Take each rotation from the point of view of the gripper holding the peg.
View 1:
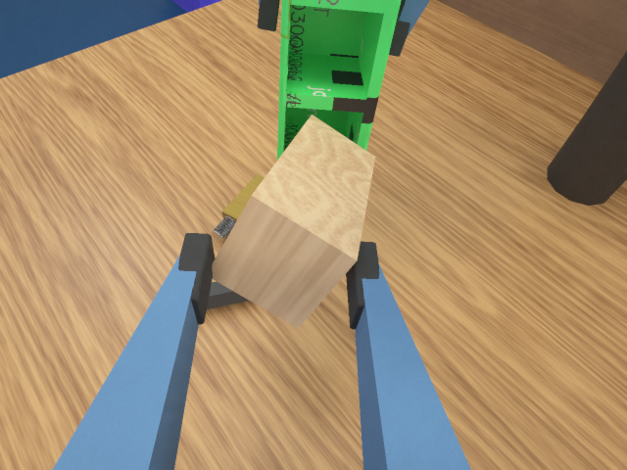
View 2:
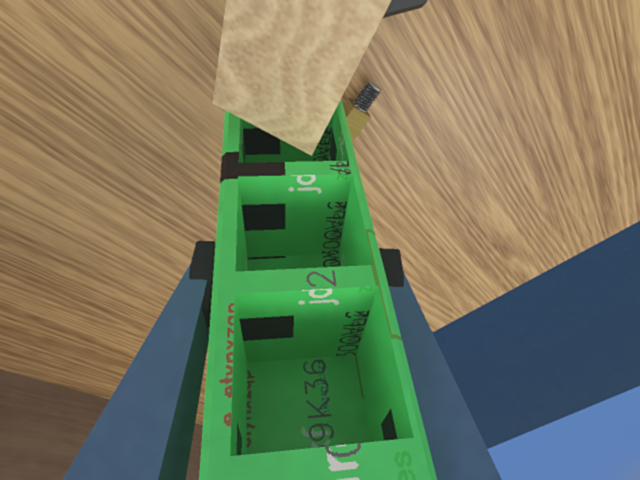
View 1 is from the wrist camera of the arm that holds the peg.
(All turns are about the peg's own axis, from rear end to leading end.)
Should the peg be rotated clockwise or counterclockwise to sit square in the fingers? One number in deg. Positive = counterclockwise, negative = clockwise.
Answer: 25.8
